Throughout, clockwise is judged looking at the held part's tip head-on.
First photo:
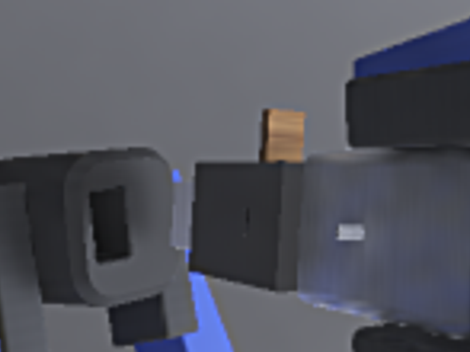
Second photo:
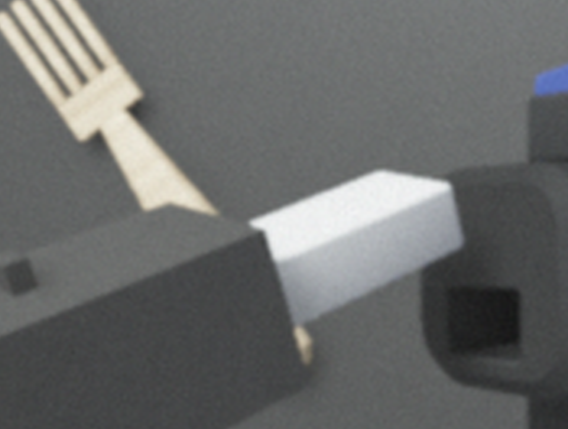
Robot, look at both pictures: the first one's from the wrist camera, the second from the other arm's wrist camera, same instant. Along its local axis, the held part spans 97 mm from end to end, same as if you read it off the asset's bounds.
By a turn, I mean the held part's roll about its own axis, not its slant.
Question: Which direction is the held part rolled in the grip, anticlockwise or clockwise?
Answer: Anticlockwise
